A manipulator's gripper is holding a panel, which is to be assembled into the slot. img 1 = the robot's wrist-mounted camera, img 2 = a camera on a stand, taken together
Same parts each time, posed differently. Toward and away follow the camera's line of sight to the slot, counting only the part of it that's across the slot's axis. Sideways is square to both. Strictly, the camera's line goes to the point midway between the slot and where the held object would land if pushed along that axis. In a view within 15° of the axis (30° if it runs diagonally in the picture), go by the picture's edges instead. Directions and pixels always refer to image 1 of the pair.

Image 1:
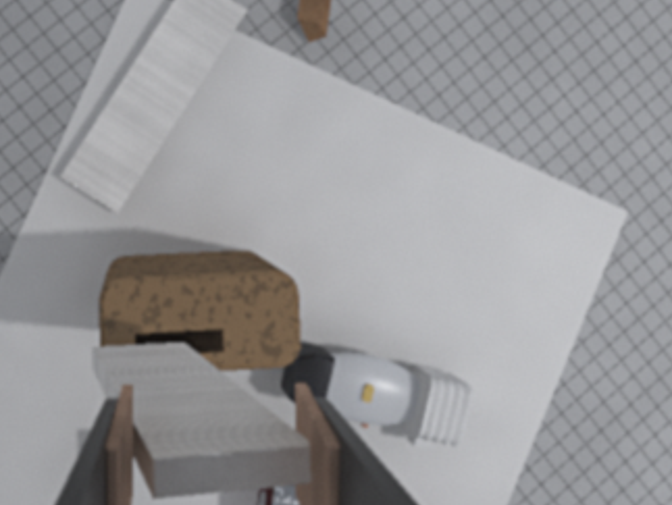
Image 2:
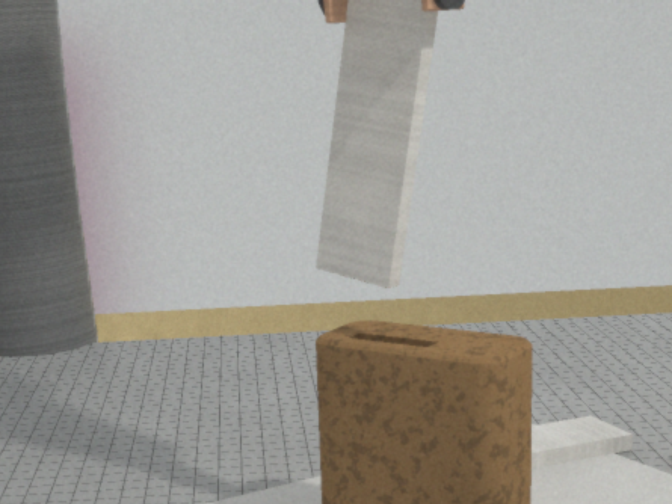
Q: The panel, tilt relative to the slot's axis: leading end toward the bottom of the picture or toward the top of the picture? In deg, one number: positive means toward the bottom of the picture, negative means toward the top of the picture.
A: 3

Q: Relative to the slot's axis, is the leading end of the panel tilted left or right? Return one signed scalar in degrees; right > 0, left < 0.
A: -9

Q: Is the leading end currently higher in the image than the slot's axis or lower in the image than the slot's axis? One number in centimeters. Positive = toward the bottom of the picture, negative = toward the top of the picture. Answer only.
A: -0.1
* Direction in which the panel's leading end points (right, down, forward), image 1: [-0.24, 0.06, 0.97]
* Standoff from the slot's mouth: 1.8 cm

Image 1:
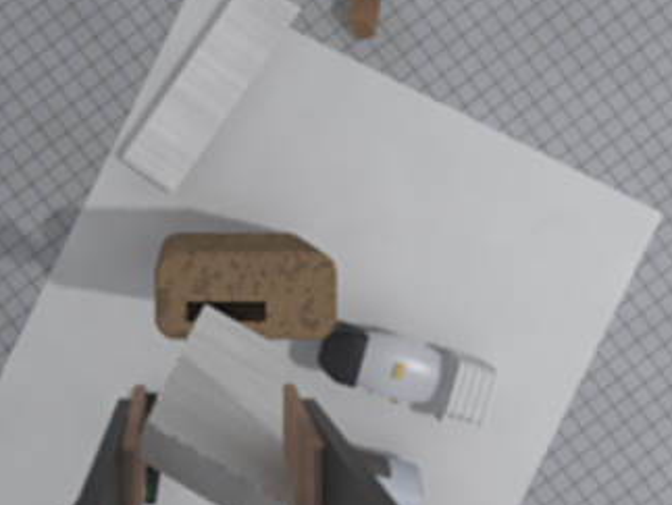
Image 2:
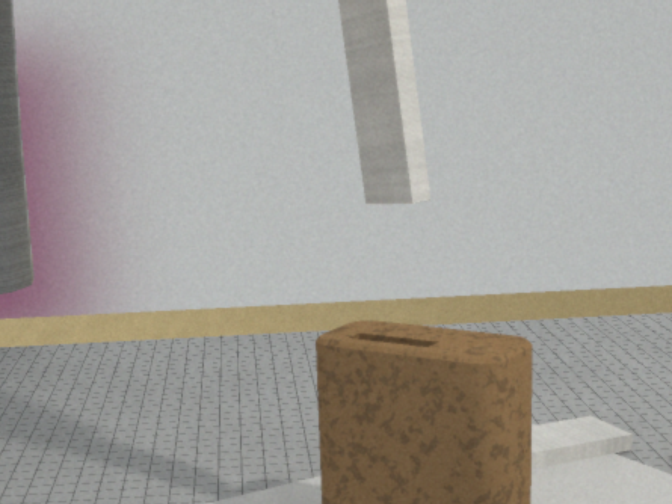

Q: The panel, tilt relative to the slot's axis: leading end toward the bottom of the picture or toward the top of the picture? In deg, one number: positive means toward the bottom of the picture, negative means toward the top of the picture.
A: 0

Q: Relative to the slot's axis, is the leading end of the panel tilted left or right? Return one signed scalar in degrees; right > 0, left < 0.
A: 7

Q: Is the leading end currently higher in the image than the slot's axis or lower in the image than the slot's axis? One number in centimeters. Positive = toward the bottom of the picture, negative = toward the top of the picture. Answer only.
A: -0.2
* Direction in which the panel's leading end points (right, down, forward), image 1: [0.11, -0.01, 0.99]
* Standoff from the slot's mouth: 4.2 cm

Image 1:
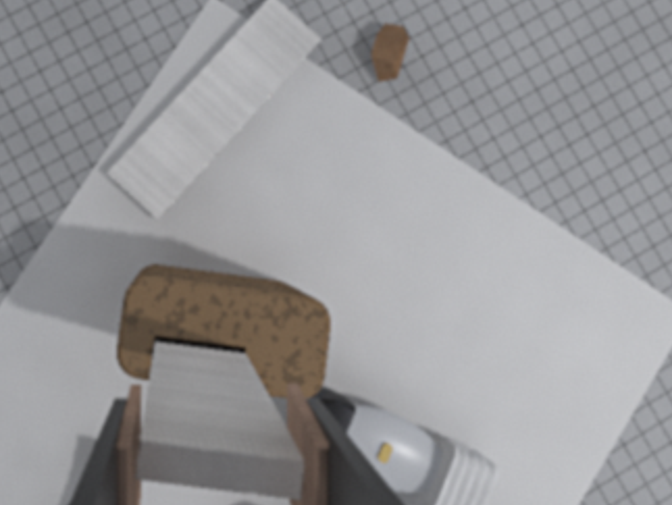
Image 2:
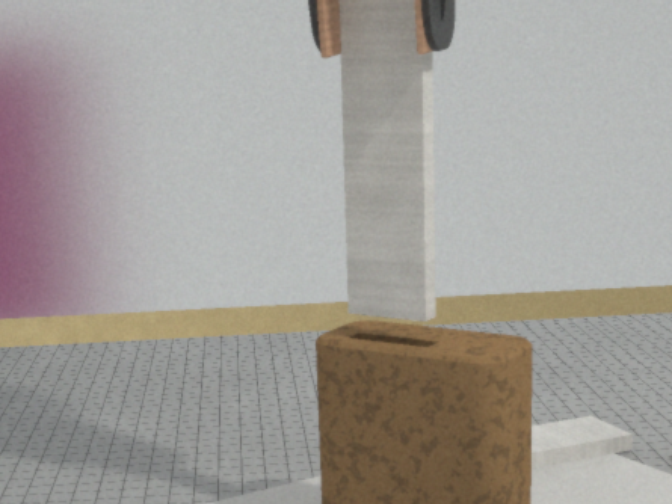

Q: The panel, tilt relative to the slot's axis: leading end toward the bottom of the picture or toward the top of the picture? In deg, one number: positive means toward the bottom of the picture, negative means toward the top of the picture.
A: 0

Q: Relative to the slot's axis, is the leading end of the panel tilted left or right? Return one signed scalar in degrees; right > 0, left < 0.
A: 0

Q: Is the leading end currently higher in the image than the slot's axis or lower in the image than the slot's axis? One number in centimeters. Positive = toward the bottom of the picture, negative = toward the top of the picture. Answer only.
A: 0.0
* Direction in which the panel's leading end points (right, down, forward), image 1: [-0.03, 0.08, 1.00]
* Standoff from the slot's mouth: 0.7 cm

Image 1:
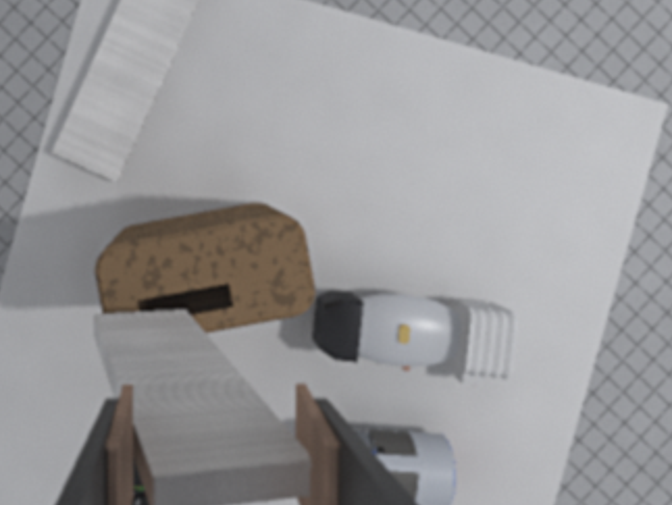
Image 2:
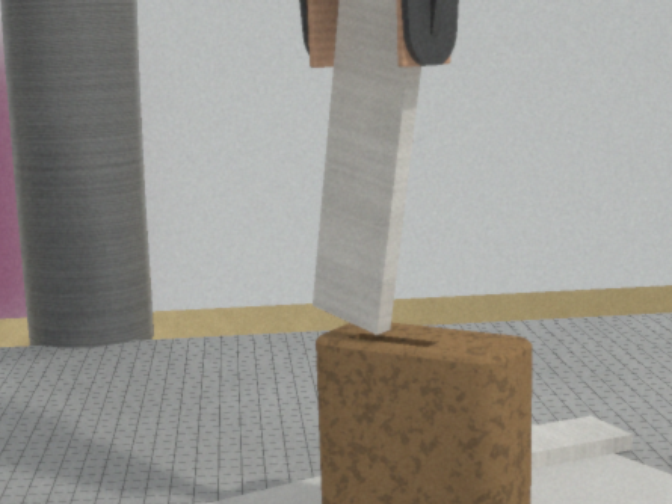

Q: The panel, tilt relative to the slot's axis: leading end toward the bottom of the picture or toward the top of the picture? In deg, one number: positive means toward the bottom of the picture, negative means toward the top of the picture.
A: -3

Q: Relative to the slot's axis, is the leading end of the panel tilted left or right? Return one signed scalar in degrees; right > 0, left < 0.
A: -12

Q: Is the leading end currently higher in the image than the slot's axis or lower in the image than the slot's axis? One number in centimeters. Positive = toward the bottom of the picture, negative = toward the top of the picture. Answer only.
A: 0.4
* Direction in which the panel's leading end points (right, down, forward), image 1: [-0.23, -0.07, 0.97]
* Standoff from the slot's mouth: 0.6 cm

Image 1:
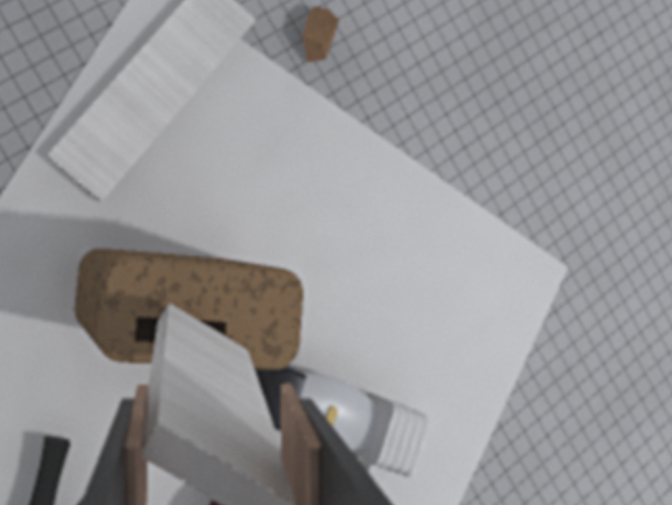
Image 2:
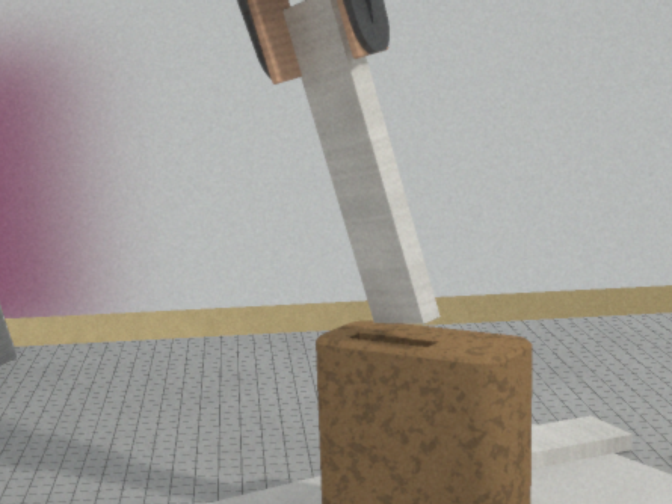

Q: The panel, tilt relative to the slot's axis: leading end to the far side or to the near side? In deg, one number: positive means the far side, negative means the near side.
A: 10

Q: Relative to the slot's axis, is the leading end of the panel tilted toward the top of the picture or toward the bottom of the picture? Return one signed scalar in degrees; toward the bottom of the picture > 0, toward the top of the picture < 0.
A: -11

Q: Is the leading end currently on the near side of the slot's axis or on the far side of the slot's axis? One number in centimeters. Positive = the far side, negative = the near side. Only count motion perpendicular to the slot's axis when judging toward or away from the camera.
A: 0.4
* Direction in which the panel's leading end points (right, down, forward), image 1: [-0.02, -0.01, 1.00]
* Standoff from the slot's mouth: 0.6 cm
